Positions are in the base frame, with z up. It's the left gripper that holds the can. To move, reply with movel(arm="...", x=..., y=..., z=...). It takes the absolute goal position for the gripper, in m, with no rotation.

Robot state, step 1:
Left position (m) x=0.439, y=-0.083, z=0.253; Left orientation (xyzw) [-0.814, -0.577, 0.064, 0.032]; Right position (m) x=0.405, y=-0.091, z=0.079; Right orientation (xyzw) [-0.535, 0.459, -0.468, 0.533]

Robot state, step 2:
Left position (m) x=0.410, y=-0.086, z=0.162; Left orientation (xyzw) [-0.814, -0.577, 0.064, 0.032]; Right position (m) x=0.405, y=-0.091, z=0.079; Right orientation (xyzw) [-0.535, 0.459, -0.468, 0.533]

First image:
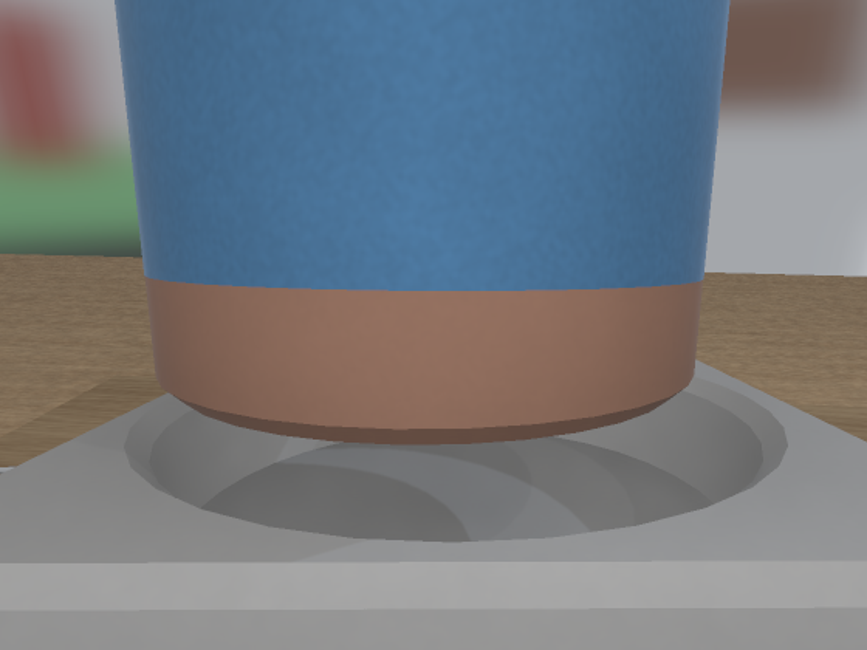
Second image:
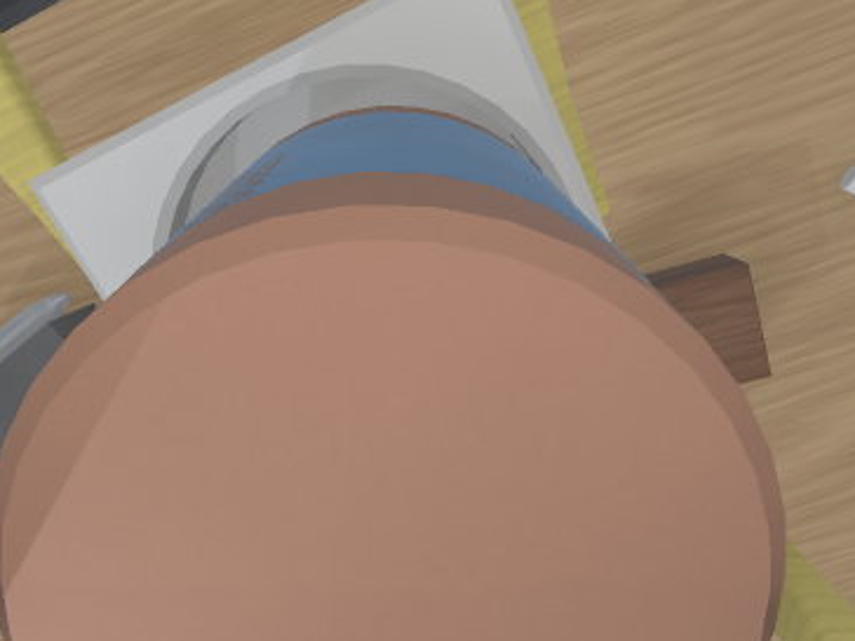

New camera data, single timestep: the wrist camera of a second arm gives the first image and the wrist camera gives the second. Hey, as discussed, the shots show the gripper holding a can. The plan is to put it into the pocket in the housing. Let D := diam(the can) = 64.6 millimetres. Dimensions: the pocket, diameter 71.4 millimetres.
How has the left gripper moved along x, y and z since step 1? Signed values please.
x=-0.029, y=-0.003, z=-0.091
